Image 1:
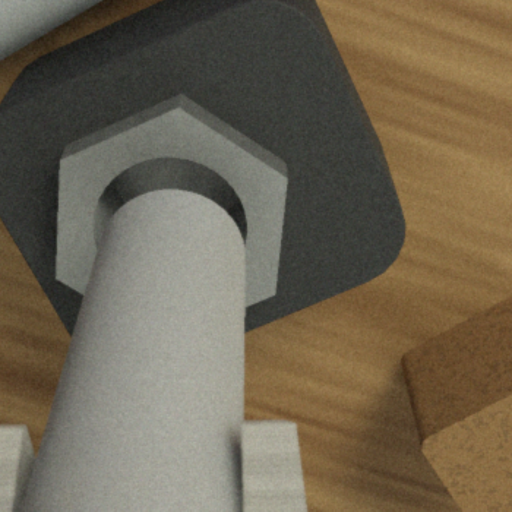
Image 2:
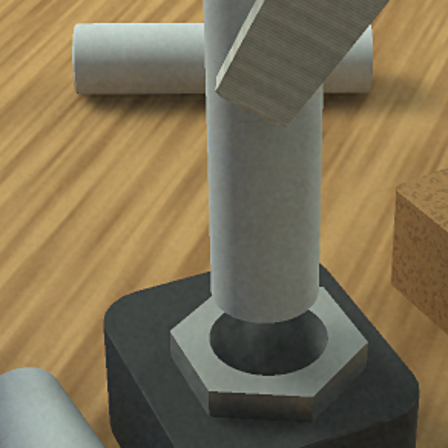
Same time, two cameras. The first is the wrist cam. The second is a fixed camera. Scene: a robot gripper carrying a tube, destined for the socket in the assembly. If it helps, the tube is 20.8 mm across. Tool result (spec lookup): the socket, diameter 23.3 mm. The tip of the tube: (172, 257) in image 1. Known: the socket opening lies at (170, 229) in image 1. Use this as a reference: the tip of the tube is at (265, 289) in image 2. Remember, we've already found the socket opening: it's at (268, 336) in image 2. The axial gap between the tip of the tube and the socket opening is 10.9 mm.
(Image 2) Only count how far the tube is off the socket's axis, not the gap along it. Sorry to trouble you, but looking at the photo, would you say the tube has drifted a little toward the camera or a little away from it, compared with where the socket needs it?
away

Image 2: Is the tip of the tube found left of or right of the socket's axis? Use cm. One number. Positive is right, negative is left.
-0.07

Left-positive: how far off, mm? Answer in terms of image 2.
0.7 mm

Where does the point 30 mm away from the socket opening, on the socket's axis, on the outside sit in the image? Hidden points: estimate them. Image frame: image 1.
(155, 330)

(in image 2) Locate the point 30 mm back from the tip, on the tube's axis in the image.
(264, 158)

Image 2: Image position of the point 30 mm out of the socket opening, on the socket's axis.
(269, 210)

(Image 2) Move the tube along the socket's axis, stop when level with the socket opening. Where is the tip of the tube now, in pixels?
(265, 333)

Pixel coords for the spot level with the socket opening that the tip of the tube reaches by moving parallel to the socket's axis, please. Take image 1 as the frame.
(176, 224)
